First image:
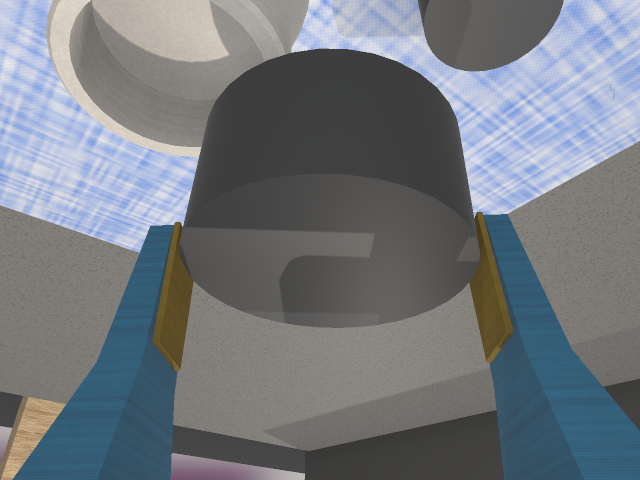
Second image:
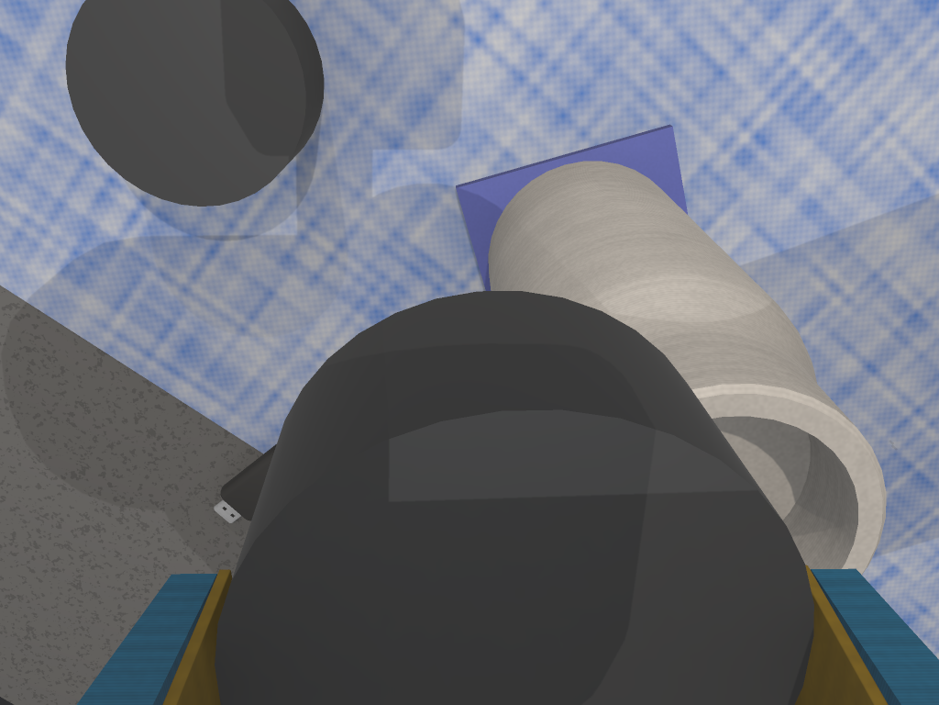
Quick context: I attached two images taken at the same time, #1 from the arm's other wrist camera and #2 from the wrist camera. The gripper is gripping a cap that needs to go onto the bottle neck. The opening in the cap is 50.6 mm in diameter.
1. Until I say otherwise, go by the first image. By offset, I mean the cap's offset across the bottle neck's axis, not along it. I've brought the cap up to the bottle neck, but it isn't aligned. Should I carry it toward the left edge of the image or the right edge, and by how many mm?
The left edge, 35.4 mm
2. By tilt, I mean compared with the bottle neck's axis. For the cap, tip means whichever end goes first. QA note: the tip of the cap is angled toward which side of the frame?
Right
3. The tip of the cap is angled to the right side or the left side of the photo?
It is angled to the right side.
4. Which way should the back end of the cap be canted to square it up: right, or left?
It should be canted right.
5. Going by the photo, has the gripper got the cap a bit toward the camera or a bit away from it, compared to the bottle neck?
A bit away from the camera, 6.7 mm.
